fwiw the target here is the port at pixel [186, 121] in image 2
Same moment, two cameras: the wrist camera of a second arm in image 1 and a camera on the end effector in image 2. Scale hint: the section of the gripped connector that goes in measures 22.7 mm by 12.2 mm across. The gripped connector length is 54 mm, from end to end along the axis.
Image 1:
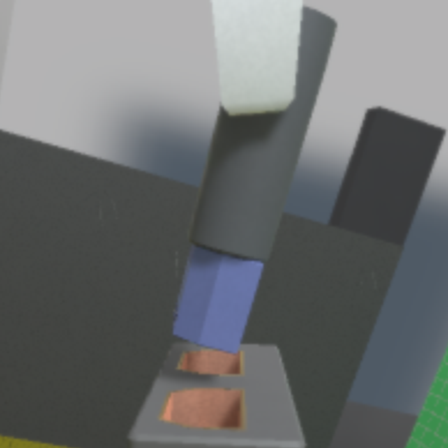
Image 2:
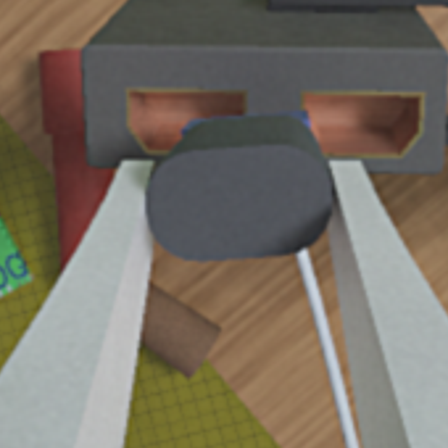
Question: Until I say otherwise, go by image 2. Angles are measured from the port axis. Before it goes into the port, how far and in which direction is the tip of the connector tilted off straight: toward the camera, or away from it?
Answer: 13.3° away from the camera
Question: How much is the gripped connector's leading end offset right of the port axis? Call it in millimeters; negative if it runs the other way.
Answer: 13.5
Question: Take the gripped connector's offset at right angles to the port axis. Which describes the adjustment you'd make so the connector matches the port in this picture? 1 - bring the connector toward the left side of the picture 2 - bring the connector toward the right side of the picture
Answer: 1
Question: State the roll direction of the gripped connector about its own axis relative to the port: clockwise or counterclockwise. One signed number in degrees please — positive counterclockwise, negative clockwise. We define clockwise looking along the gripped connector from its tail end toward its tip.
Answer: 5.3
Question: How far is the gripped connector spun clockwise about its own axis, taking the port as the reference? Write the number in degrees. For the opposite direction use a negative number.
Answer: -5.3
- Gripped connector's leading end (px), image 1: (202, 334)
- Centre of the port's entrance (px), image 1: (211, 361)
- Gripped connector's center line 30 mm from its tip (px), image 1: (245, 175)
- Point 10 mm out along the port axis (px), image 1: (213, 316)
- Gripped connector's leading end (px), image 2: (250, 145)
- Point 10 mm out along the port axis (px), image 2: (180, 139)
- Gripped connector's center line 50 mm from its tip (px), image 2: (239, 196)
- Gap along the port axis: 8.5 mm
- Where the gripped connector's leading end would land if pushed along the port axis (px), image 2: (252, 130)
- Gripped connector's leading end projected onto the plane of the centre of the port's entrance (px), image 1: (200, 375)
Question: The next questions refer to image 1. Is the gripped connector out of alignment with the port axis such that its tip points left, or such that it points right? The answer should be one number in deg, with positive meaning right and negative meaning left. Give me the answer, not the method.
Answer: -13.5
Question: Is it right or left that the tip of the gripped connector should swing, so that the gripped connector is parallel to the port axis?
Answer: Right
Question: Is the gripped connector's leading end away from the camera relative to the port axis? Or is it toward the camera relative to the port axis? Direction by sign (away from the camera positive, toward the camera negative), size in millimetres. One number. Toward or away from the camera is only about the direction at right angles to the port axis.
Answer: -13.4
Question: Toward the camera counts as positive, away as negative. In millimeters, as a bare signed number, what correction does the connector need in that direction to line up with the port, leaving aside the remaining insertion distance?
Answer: -13.4
